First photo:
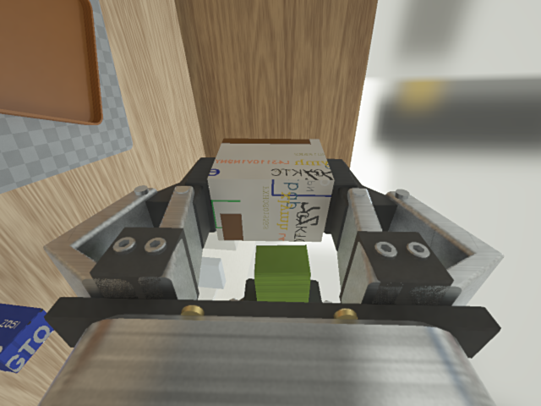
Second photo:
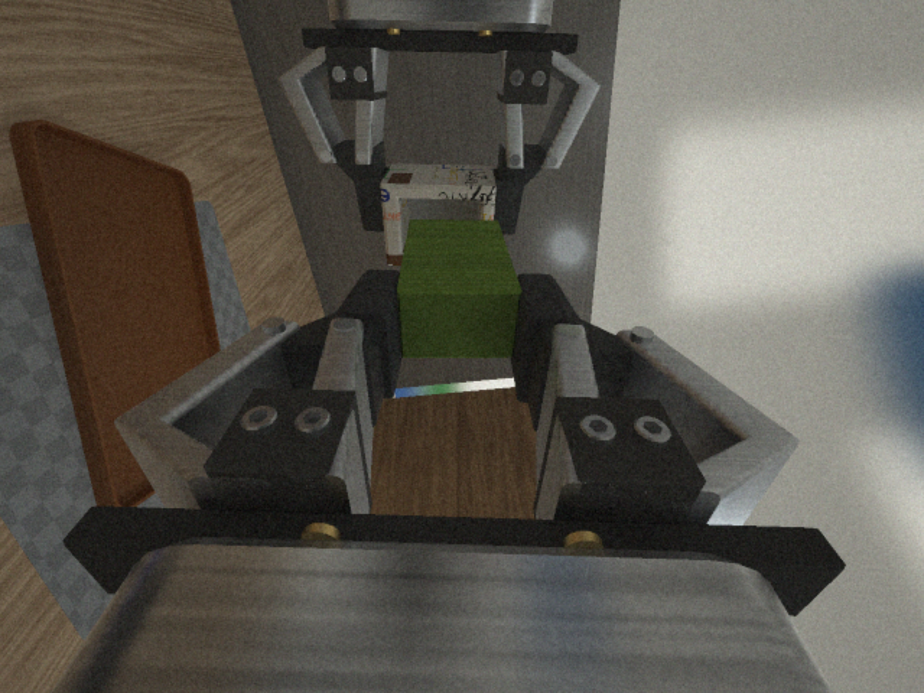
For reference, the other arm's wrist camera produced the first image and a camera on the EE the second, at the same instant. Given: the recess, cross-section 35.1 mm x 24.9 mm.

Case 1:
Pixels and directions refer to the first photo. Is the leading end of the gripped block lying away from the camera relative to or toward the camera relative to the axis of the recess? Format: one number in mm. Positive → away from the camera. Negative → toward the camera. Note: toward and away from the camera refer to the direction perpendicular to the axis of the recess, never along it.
-3.5
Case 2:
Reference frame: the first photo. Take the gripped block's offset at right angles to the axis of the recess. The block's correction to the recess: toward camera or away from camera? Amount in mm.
Away from camera, 3.5 mm.
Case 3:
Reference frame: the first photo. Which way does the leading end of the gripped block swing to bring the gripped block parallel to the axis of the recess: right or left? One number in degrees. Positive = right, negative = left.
+3
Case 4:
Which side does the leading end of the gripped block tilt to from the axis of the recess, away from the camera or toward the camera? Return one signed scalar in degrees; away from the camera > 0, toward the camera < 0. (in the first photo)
+1
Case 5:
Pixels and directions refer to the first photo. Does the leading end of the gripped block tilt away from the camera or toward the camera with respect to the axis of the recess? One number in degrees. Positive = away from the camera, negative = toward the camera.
+1
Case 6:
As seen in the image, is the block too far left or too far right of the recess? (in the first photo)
Too far right
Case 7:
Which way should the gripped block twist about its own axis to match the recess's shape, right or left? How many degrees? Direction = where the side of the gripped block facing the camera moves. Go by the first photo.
0°
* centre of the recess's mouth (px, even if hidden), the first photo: (271,217)
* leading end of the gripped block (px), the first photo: (281,258)
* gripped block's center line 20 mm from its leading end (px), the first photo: (282,278)
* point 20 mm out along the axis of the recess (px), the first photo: (271,243)
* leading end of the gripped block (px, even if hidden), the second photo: (453,247)
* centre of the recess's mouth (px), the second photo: (440,228)
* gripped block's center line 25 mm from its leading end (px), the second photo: (455,277)
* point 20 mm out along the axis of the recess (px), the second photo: (437,246)
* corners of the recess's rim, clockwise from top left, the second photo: (398,198), (481,200), (478,255), (401,253)
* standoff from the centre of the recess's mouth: 28.8 mm
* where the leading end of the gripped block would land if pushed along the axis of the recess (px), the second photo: (454,220)
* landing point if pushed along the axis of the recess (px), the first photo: (283,222)
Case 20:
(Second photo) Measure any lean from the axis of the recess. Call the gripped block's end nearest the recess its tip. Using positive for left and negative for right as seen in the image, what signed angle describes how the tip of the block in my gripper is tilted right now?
3°
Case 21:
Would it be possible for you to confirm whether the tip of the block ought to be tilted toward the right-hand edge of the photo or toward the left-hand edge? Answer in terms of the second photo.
It ought to be tilted toward the right-hand edge.
